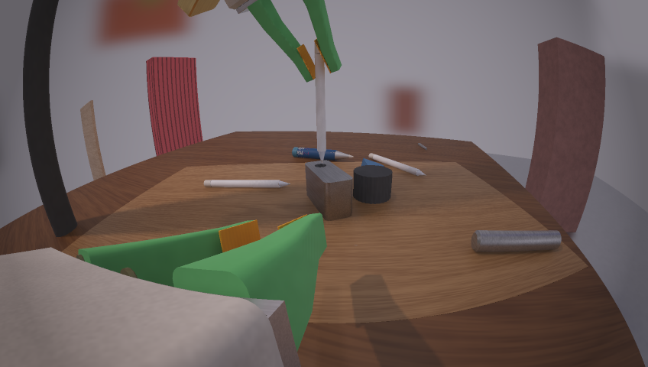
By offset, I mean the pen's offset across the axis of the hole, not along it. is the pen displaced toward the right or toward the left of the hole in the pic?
toward the right
